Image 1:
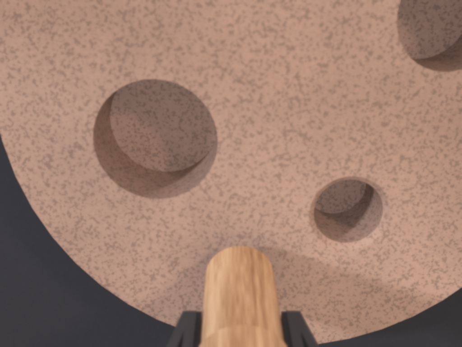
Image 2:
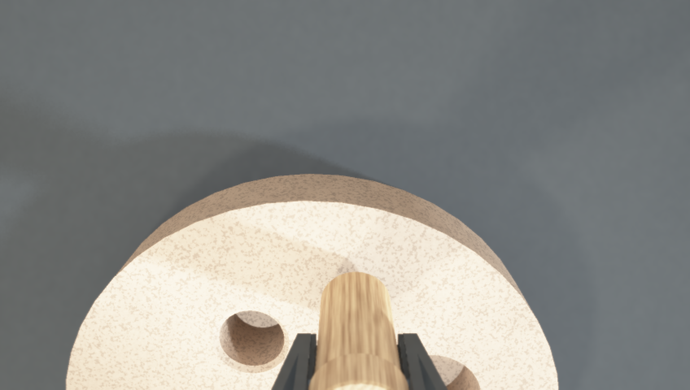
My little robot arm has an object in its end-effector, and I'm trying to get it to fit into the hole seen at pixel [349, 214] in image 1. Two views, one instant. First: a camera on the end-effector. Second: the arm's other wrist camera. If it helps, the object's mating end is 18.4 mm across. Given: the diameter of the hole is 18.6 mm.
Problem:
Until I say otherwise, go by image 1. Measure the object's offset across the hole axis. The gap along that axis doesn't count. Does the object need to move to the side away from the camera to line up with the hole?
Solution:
No
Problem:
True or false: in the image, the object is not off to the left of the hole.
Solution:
False
